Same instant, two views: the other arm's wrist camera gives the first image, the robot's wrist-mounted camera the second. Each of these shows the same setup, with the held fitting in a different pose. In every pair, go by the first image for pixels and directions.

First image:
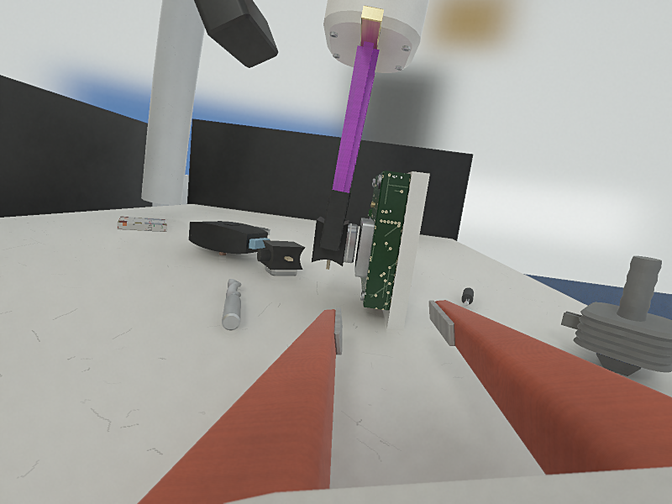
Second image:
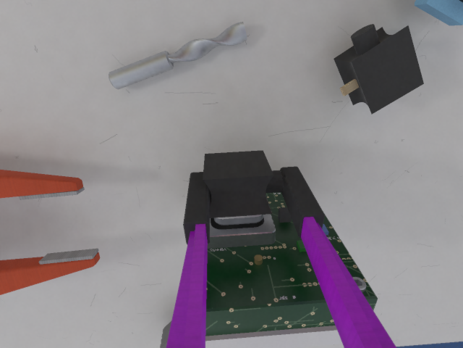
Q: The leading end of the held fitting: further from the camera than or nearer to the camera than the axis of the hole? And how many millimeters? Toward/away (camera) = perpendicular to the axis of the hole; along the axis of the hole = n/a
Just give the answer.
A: 0.5 mm further

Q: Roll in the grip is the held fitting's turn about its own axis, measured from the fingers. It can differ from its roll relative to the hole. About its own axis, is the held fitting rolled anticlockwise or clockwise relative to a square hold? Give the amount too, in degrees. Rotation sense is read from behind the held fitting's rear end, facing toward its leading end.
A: 0 degrees

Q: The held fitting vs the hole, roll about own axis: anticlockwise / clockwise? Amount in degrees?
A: 0 degrees

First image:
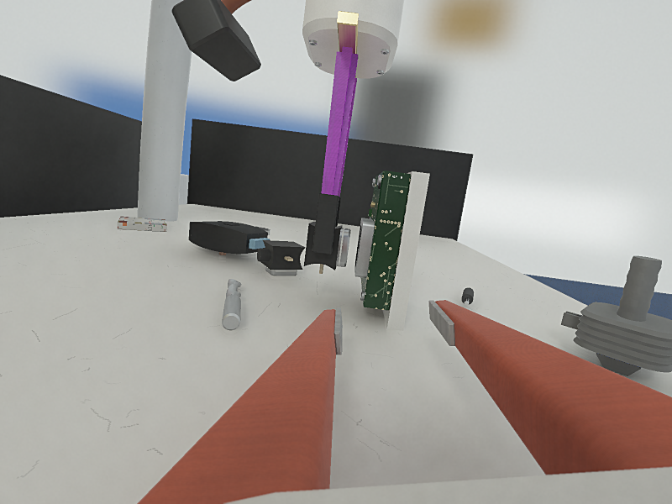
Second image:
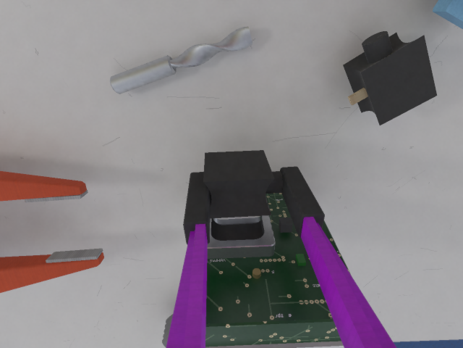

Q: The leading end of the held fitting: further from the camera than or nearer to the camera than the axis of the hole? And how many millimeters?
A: 0.5 mm further

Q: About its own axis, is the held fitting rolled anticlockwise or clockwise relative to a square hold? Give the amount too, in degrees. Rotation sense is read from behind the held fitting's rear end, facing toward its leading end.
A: 0 degrees

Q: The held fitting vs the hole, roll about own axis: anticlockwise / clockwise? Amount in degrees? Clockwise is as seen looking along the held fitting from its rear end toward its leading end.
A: 2 degrees anticlockwise

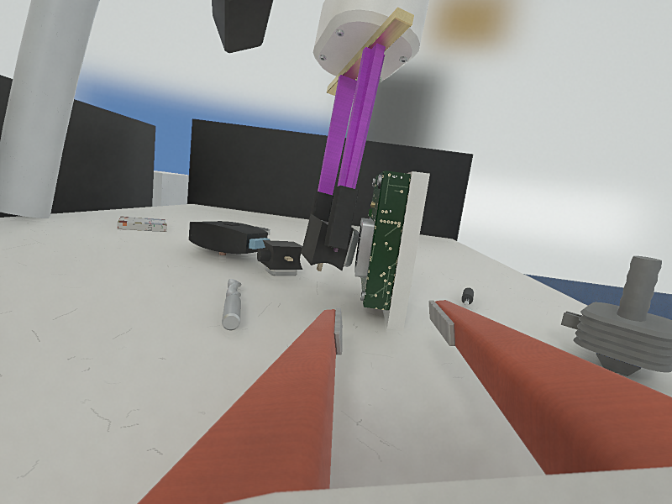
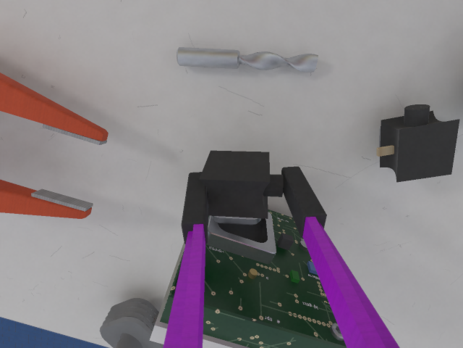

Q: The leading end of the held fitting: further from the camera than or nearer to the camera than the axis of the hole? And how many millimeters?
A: 5.0 mm nearer

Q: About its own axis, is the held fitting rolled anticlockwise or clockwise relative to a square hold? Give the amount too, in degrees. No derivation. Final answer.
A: 10 degrees clockwise

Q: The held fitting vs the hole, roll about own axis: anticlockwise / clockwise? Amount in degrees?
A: 1 degree clockwise

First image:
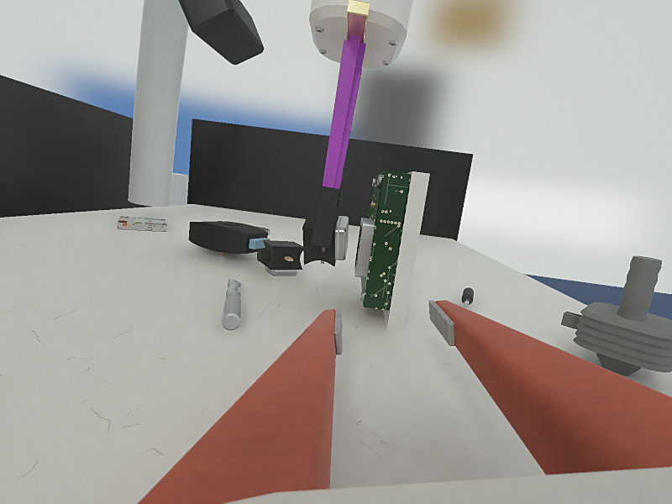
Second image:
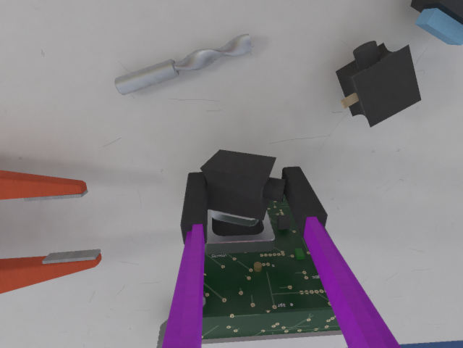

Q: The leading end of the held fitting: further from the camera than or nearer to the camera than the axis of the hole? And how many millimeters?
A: 0.5 mm nearer

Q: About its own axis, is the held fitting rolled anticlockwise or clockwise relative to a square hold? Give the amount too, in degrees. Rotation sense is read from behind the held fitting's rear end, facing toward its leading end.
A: 20 degrees clockwise

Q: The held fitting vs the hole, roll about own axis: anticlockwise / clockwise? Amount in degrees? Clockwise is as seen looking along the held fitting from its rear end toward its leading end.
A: 20 degrees clockwise

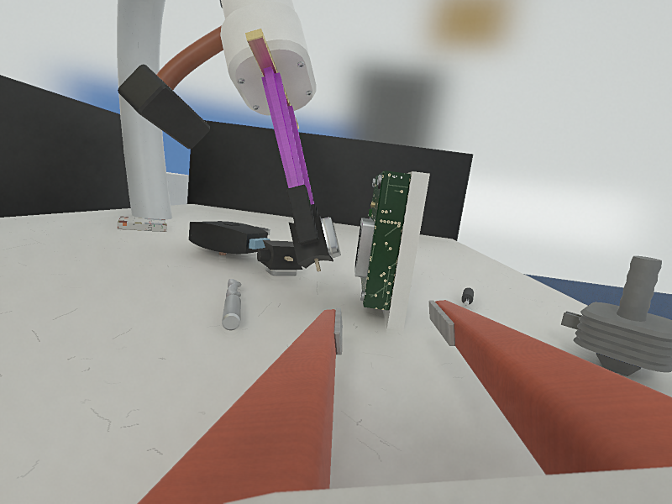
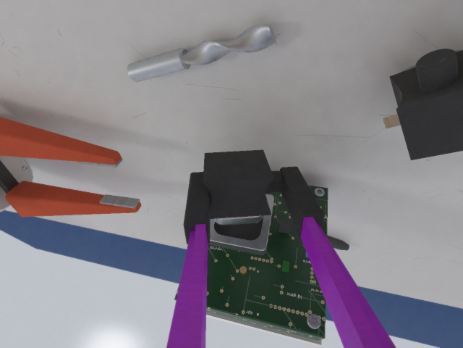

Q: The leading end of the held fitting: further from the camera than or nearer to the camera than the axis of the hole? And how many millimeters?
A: 0.3 mm nearer

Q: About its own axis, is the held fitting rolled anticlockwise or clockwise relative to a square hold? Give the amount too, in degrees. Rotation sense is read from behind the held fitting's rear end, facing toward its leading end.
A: 0 degrees

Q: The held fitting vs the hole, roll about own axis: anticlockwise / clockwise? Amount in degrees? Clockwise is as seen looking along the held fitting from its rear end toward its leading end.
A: 18 degrees anticlockwise

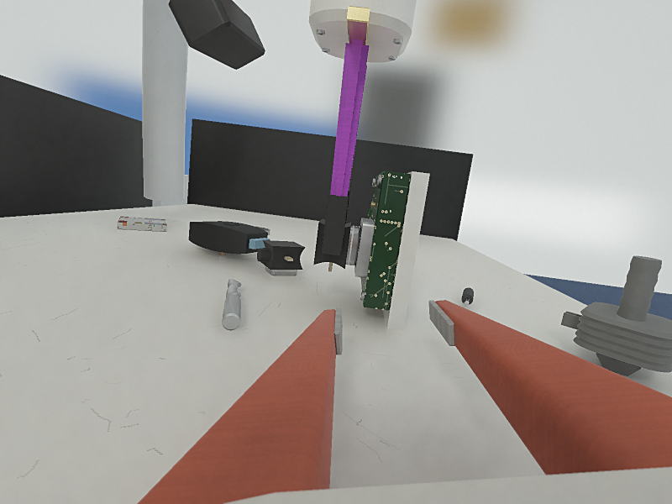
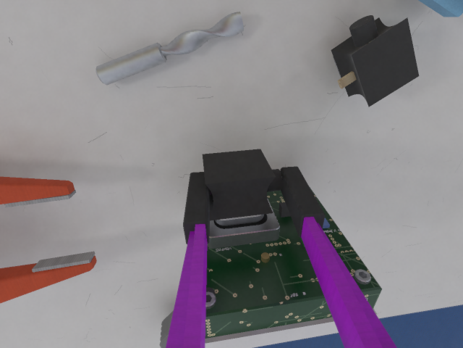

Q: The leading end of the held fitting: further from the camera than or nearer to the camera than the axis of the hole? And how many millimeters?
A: 0.6 mm nearer

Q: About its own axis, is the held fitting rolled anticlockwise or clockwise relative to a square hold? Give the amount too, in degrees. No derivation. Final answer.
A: 5 degrees anticlockwise

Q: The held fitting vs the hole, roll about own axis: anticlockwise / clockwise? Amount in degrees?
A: 0 degrees
